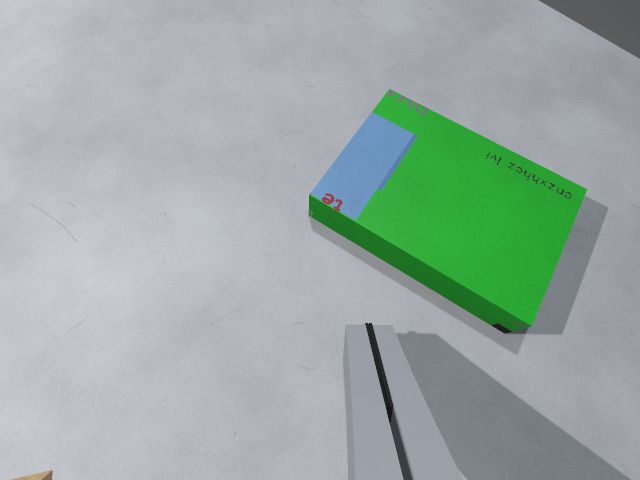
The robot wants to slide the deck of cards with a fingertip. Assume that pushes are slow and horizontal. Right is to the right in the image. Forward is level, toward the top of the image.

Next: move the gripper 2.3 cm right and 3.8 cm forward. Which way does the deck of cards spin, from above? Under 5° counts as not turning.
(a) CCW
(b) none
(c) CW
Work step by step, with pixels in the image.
The push goes from [366, 340] to [421, 237].
In the image, it goes mostly up.
The center of mass is at [443, 202].
The push's line passes through the center of mass.
Pushing up, through the center of mass, slides it with almost no turn.
Answer: b
